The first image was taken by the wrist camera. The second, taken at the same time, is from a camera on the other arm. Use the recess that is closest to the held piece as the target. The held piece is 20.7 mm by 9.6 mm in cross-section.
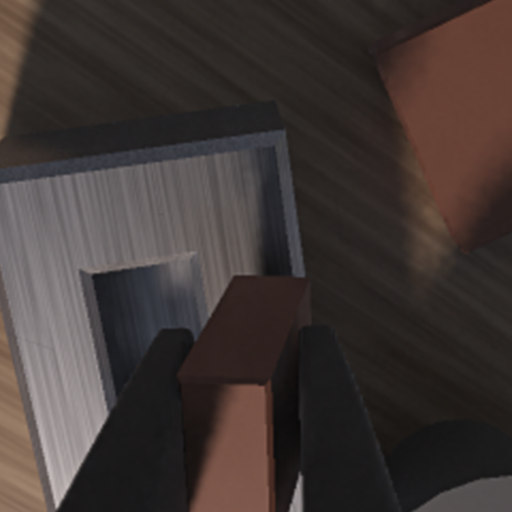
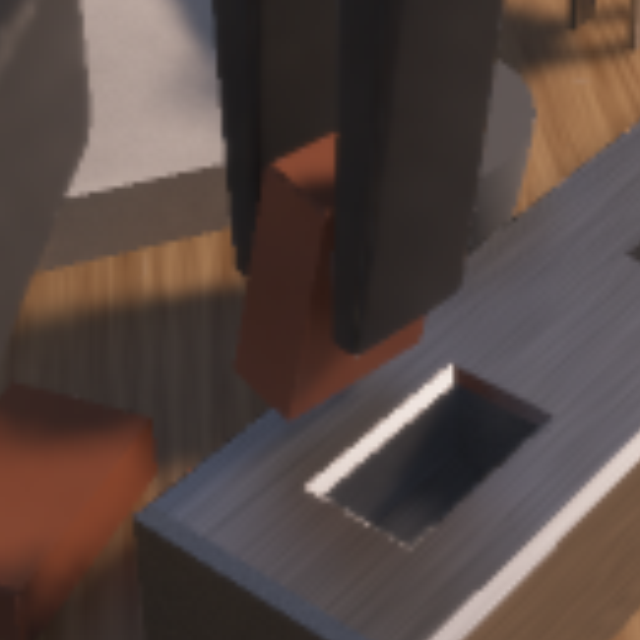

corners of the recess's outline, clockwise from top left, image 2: (321, 486), (454, 373), (539, 417), (409, 537)
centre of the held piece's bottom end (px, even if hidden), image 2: (328, 359)

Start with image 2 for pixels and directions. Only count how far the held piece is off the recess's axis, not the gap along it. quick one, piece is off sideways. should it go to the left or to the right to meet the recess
to the right

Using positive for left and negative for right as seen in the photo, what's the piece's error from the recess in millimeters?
+12 mm
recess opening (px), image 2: (432, 451)
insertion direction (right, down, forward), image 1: [-0.11, -0.33, 0.94]
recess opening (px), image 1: (155, 355)
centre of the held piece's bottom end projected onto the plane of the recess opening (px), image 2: (329, 396)
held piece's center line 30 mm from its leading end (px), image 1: (231, 460)

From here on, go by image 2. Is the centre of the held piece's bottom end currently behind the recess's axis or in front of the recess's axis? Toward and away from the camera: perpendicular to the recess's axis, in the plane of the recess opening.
behind

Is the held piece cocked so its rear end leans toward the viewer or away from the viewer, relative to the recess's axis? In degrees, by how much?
toward, 7°

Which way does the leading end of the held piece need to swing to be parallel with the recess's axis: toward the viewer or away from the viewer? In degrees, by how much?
toward, 7°
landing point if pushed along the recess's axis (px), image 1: (272, 336)
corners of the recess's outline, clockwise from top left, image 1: (90, 276), (189, 262), (218, 430), (124, 444)
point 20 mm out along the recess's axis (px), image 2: (431, 312)

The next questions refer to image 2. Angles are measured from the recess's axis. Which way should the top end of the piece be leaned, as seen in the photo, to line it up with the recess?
Left
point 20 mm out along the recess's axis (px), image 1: (148, 415)
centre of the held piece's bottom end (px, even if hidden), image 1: (274, 351)

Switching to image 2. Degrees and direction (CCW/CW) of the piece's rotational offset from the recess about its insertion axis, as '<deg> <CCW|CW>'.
7 CW

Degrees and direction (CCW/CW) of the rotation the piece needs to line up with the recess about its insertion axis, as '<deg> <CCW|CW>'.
7 CCW

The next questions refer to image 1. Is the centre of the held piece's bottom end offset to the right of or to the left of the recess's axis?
right

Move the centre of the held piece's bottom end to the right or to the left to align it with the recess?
left
